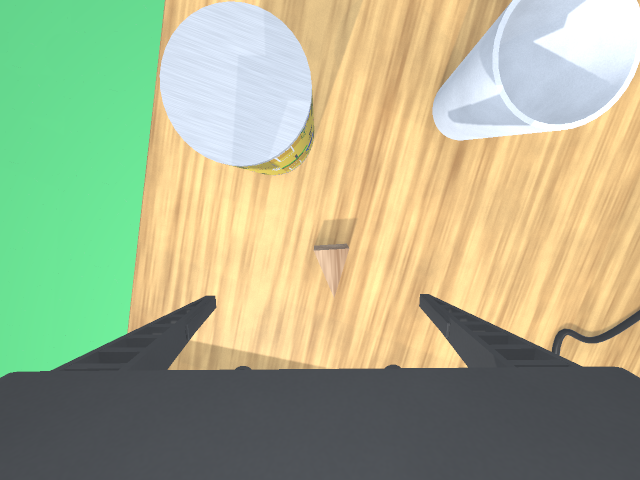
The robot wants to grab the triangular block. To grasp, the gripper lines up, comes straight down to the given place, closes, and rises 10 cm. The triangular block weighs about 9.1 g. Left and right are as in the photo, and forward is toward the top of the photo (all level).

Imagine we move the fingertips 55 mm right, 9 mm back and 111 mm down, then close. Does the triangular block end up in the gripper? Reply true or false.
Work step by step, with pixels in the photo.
Open fingertips: (322, 261) and (435, 261)
Their height above the table: 13 mm
Way in: a finger hits the triangular block at (321, 260).
Answer: false

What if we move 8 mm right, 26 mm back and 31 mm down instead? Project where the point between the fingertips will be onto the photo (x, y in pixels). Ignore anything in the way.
(330, 319)

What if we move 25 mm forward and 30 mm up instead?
(318, 270)
